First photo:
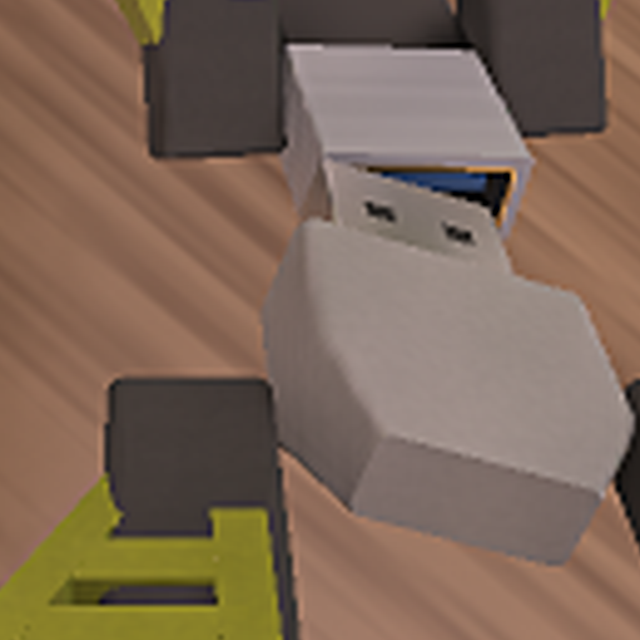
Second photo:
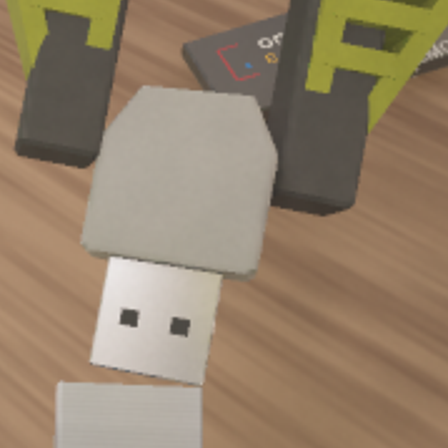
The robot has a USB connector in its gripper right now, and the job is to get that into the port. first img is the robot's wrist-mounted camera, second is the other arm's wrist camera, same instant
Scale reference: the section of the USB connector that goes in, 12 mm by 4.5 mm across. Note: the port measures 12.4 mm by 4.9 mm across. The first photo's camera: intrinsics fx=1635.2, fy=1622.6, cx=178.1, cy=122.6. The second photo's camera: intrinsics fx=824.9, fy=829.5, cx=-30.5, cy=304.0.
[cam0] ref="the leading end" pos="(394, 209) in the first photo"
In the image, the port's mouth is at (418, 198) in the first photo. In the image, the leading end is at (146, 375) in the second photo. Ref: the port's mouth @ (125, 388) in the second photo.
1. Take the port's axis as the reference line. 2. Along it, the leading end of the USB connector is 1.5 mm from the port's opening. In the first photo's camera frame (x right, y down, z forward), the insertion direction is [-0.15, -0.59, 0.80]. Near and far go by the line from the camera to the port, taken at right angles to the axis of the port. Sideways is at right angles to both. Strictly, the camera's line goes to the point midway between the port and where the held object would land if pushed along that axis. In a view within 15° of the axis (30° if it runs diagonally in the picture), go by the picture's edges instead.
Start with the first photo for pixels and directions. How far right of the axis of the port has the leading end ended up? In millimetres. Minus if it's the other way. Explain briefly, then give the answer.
Leading end at (394, 209), port at (418, 198)
Gap along the axis ≈ 1.5 mm
Pushed straight in, it lands at (388, 196)
Its miss has a component of 26.6 px left
Scale that way ≈ 14.93 px/mm
Offset = 26.6 / 14.93 = 1.8 mm
=> -1.8

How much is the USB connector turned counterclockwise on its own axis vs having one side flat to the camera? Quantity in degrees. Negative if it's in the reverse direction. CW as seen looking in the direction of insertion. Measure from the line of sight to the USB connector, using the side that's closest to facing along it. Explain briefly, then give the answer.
Across its leading end, its midline runs from (309, 185) to (477, 234)
Square to the camera, that would run from (306, 232) to (482, 186)
So it's rolled about 35° clockwise
=> -35

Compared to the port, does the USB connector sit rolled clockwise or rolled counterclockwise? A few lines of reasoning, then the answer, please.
Across its leading end, its midline runs from (309, 185) to (477, 234)
Matched to the port, that would run from (305, 200) to (482, 218)
So it's rolled about 12° clockwise
=> Clockwise

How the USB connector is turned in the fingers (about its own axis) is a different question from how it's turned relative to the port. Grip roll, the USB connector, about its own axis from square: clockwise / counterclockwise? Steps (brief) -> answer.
Across its leading end, its midline runs from (309, 185) to (477, 234)
Square in the fingers, that would run from (304, 209) to (484, 210)
So it's rolled about 18° clockwise
=> Clockwise

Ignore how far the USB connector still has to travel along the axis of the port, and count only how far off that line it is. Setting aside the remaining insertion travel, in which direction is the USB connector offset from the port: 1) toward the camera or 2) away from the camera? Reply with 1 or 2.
1

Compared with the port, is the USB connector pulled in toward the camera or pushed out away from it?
Pulled in

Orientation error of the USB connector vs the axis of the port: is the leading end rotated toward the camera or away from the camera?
Away

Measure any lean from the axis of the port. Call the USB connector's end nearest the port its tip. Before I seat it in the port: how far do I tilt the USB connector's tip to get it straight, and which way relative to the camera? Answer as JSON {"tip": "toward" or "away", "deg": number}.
{"tip": "toward", "deg": 13}

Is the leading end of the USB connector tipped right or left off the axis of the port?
Right
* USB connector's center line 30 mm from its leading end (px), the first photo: (473, 497)
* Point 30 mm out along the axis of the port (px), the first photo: (566, 550)
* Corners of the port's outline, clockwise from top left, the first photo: (337, 168), (513, 171), (495, 226), (323, 224)
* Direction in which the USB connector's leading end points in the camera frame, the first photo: [-0.01, -0.43, 0.90]
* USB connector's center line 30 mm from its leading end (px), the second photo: (197, 102)
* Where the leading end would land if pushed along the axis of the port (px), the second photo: (146, 389)
